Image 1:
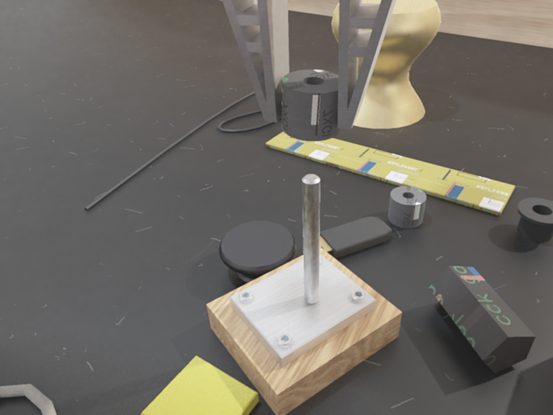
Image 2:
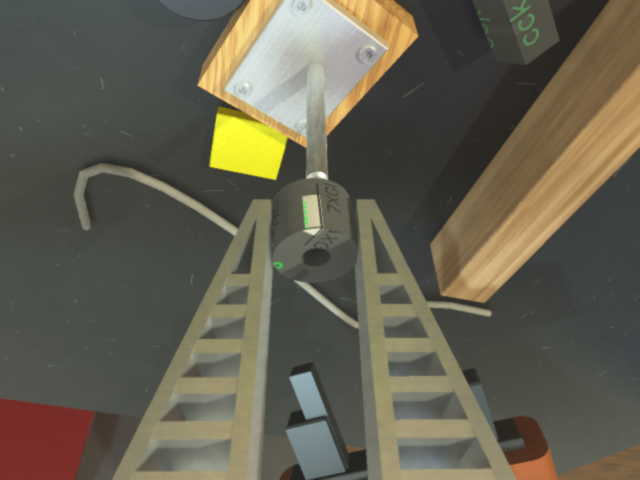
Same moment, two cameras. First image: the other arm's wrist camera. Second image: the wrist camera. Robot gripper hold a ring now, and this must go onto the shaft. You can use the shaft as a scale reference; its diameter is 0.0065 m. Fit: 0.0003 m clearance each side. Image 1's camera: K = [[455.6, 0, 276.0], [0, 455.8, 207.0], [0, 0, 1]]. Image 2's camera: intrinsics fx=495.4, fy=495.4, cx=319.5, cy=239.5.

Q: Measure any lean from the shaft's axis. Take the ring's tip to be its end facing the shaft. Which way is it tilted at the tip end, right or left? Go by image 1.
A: left
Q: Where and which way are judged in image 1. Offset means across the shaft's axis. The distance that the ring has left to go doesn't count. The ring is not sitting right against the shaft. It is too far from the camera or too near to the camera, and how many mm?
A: Too far from the camera, by 6.6 mm.
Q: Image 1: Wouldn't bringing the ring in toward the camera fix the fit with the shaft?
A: Yes
